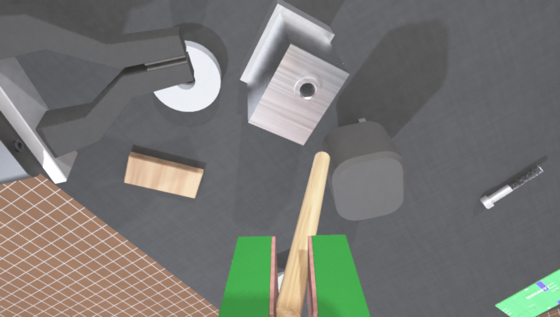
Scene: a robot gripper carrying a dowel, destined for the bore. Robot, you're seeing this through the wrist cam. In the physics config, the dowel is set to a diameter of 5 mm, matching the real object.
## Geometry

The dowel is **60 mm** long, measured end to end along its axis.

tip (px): (322, 158)
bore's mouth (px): (307, 90)
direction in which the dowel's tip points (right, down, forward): [0.20, -0.47, 0.86]
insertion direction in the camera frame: [-0.08, -0.56, 0.82]
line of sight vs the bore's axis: 26 degrees
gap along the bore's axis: 41 mm
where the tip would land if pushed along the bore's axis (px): (304, 102)
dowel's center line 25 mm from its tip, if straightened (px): (338, 212)
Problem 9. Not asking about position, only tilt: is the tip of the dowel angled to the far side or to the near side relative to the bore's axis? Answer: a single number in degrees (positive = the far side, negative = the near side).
11
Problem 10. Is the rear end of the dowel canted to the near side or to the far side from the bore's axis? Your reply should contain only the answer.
near side
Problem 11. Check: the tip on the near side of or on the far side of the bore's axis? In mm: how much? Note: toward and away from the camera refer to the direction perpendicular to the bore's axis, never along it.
4 mm to the far side
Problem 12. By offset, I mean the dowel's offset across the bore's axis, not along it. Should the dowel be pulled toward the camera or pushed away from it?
pulled
